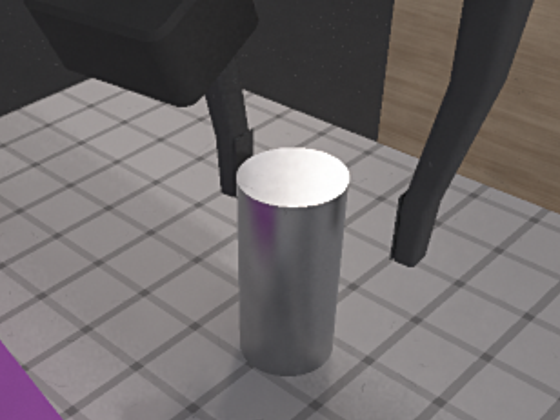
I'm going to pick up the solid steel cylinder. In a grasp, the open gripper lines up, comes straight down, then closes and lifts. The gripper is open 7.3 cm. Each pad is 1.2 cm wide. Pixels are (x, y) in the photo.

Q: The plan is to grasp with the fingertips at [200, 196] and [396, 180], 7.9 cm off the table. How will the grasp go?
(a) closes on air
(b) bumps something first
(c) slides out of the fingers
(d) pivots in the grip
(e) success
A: e
